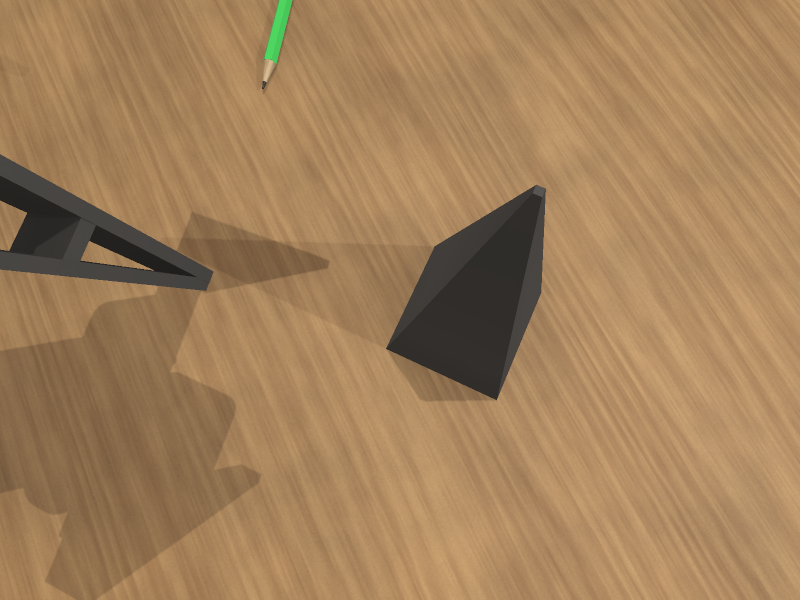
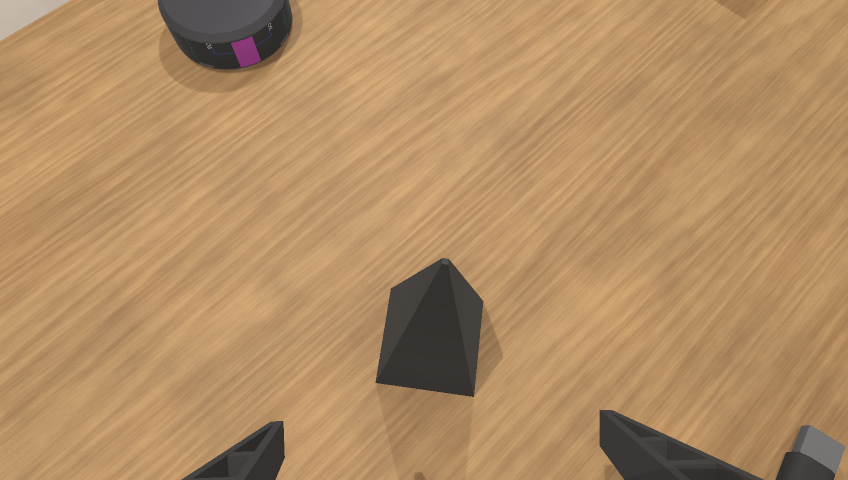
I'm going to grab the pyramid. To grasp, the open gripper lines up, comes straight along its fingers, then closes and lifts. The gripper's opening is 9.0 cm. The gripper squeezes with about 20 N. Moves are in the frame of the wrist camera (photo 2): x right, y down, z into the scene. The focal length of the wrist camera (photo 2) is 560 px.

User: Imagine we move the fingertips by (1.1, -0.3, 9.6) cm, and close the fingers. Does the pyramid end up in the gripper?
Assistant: No.
